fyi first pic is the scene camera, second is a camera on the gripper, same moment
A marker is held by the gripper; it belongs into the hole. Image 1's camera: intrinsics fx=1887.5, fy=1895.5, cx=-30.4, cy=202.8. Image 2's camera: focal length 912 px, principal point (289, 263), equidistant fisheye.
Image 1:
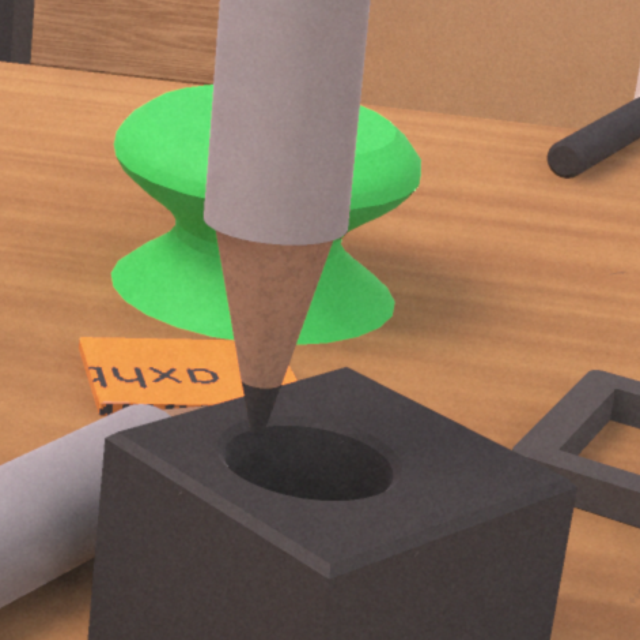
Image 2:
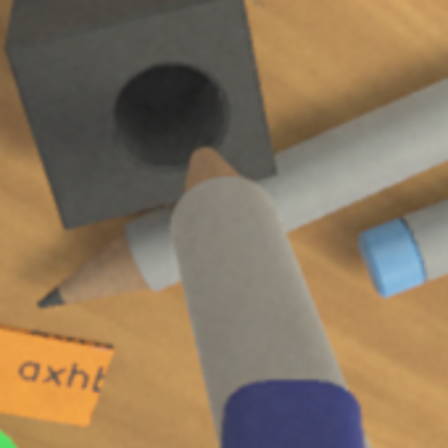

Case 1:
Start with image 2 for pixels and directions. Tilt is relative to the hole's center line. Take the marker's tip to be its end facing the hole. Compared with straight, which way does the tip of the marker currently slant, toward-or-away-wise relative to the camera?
Toward the camera
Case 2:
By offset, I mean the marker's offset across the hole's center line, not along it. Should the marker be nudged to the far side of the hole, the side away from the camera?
No
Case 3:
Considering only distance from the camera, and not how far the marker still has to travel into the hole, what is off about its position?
It is too far from the camera
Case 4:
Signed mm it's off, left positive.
-3.6 mm
